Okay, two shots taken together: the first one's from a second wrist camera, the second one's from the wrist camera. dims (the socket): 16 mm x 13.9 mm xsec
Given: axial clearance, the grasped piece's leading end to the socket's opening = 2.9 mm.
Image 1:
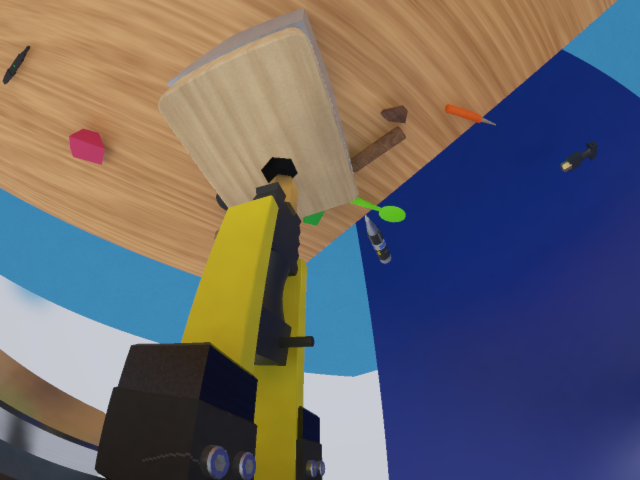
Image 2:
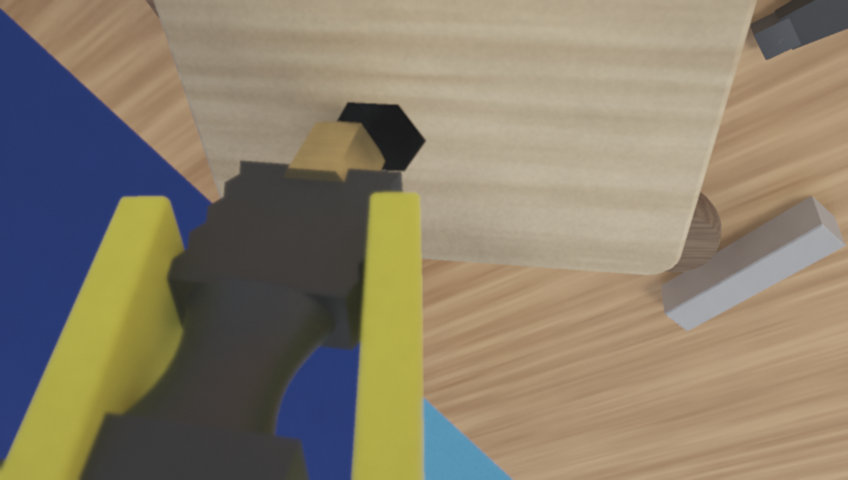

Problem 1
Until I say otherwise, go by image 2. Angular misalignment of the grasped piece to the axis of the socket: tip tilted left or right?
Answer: Right

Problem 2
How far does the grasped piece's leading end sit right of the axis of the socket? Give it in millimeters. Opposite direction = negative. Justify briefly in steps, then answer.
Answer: Tip at (346, 147), socket at (377, 138)
Gap along the axis ≈ 2.9 mm
Pushed straight in, it lands at (350, 135)
Its miss has a component of 26.0 px left
Scale that way ≈ 6.28 px/mm
Offset = 26.0 / 6.28 = 4.1 mm
Final answer: -4.1

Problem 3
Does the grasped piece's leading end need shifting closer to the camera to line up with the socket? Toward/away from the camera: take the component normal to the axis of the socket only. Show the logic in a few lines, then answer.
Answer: Image 2: tip at (346, 147), socket at (377, 138)
Image 1: tip at (283, 183), socket at (279, 171)
Let g be the gap along the axis, d the offset away from image 2's camera, and s the offset to the right in image 2
s ≈ -4.1 mm
In image 2 it looks 2.8 mm out along the axis: 0.66 g + 0.75 d + 0.02 s = 2.8
In image 1 it looks 1.4 mm across the axis (right is positive): 1.0 d - 0.05 s = 1.4
Solving: g = 3.0 mm, d = 1.2 mm
Final answer: Yes

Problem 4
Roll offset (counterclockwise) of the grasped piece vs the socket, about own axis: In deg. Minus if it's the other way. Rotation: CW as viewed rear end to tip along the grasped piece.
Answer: 1

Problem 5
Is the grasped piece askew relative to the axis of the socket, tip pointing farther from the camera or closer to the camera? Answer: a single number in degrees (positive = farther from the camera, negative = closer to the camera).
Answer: 8

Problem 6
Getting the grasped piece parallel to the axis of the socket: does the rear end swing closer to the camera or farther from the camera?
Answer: Farther
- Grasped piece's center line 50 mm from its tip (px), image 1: (268, 292)
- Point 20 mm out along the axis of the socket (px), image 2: (352, 228)
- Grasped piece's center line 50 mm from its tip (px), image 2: (223, 383)
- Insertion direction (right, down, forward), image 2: [0.14, -0.74, 0.66]
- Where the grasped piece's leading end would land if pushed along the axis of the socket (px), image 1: (283, 179)
